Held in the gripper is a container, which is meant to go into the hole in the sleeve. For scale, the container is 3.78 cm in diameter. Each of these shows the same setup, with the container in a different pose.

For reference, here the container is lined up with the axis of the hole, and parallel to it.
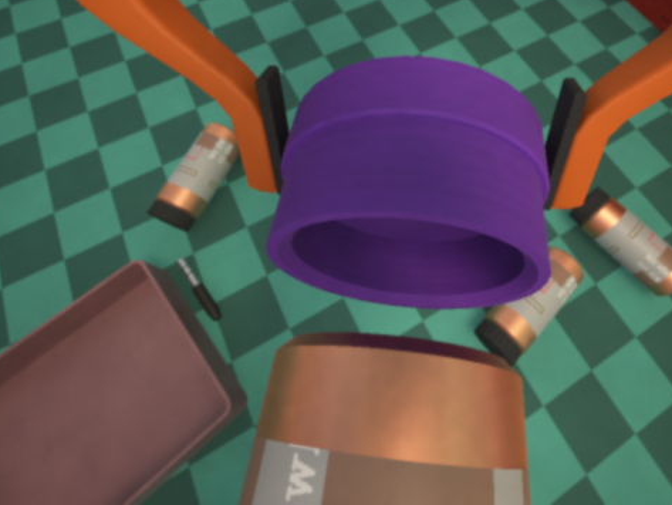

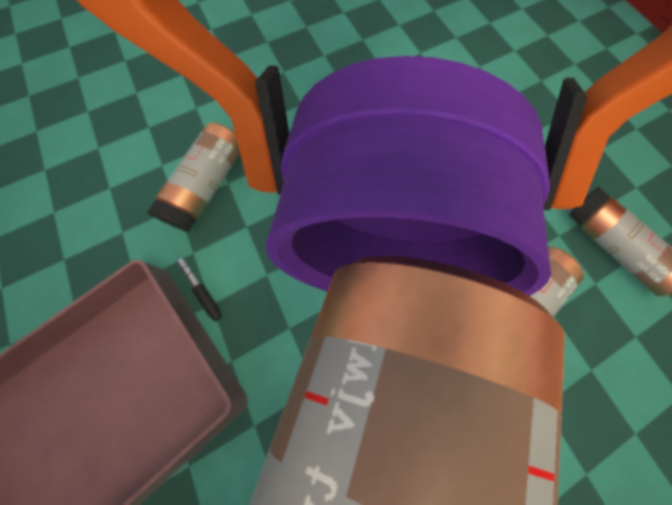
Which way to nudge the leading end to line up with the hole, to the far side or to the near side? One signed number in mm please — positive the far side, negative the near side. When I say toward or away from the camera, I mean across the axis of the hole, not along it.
1.1

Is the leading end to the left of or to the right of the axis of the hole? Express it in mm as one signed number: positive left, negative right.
-7.0

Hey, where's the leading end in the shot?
[444, 298]

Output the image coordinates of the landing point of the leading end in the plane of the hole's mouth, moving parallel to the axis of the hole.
[444, 274]

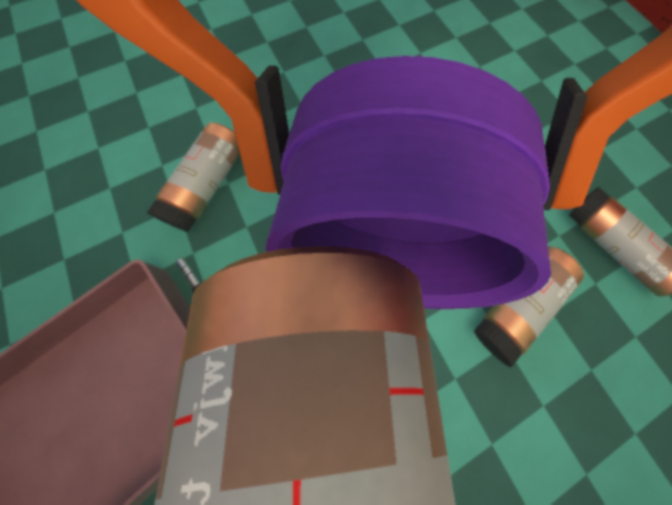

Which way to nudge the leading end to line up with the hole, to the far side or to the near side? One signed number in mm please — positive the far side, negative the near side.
-2.7

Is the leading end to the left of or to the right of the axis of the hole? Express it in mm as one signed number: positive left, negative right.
15.8

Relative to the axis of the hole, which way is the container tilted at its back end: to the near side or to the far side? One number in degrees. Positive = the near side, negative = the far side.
4

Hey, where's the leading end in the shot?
[312, 287]

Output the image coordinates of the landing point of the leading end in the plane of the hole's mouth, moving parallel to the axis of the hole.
[317, 266]

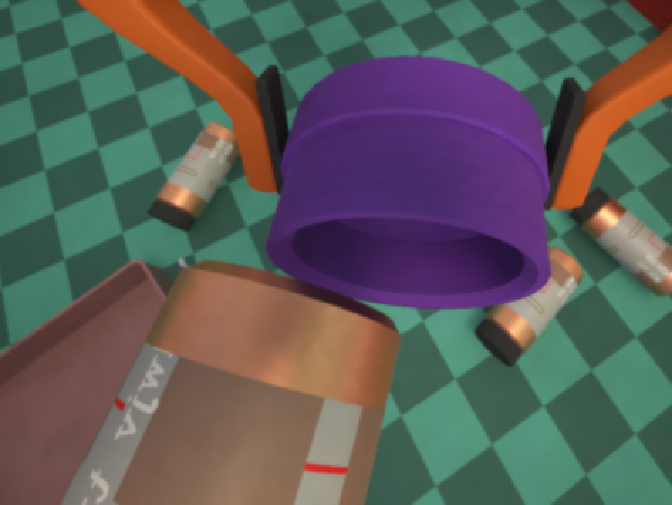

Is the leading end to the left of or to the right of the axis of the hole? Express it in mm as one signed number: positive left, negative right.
17.9

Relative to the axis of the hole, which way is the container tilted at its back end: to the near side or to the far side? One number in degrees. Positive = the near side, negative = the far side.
-5

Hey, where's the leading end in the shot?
[297, 295]

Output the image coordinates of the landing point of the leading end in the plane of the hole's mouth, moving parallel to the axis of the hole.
[305, 263]

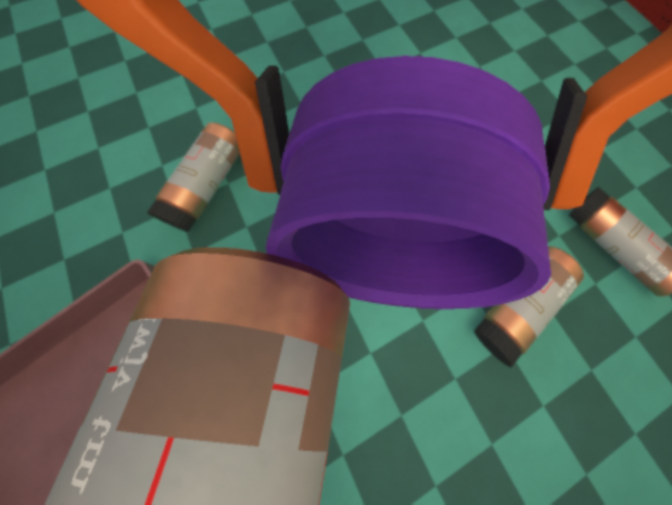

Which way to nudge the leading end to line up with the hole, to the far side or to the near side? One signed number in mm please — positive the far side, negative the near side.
-16.2

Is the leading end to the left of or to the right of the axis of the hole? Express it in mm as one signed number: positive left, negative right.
26.6

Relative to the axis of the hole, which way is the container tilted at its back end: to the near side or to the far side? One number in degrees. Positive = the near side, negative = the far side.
2

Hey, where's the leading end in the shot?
[259, 281]

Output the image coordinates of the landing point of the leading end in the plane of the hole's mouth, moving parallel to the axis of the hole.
[261, 275]

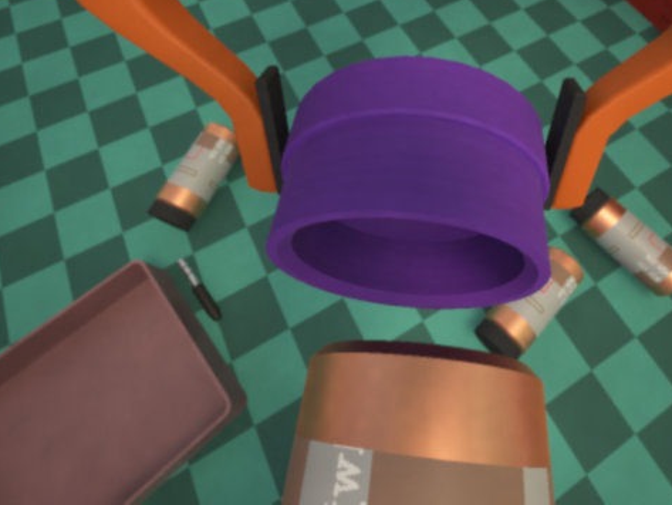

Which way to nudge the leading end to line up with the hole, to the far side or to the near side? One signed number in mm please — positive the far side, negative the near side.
-4.7

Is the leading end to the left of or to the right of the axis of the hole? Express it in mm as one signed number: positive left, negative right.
-4.3

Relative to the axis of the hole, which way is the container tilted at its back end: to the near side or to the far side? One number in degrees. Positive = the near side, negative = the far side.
0

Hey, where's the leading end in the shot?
[423, 360]

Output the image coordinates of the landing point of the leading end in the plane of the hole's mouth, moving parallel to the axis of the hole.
[427, 283]

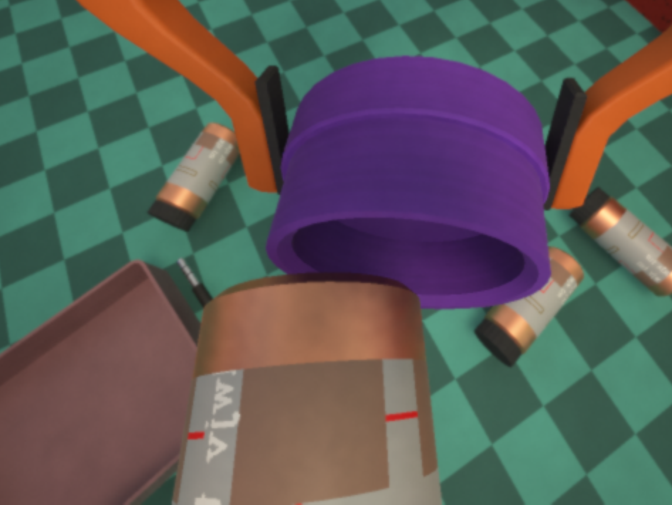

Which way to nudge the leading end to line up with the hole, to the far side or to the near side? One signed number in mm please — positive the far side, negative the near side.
-6.9

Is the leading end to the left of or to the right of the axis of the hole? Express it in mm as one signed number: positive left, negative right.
15.1

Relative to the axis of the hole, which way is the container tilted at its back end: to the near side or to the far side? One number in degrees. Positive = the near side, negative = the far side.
-1

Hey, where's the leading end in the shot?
[317, 298]

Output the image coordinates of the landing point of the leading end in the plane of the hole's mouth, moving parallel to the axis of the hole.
[322, 273]

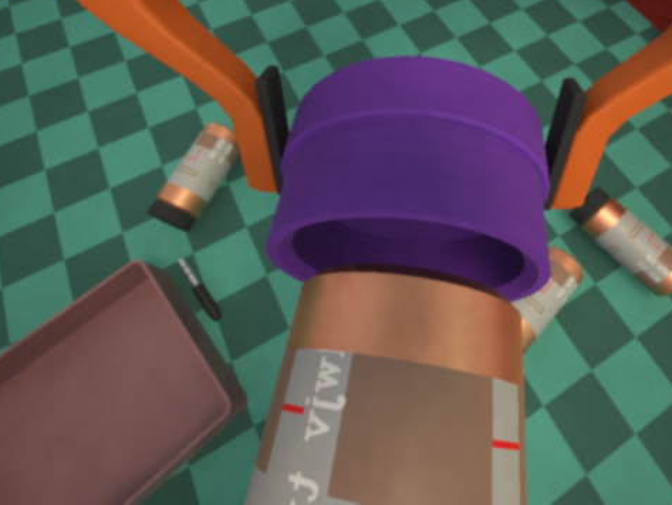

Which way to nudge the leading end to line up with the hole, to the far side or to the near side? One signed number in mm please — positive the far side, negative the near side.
-2.0

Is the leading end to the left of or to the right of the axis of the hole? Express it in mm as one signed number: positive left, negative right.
-1.3

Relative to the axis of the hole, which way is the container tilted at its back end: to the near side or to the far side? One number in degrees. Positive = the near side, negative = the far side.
-1

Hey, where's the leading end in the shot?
[410, 296]

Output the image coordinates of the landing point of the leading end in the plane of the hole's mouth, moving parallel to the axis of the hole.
[411, 277]
